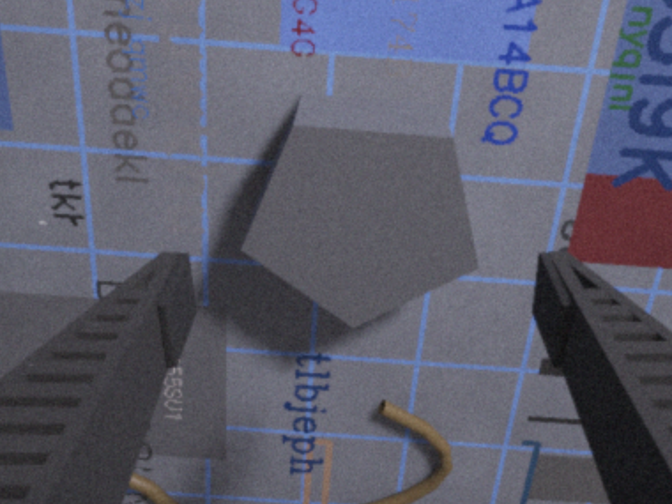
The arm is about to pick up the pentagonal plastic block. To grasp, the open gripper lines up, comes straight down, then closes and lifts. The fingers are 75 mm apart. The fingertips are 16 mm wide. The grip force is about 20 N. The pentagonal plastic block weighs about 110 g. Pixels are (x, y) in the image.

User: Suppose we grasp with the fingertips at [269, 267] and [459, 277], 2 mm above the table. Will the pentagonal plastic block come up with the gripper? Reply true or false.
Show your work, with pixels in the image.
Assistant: Way in: clear.
The fingers overlap it by 26 mm from their tips.
They meet a corner or a slope.
That's too steep for friction to hold.
Answer: false
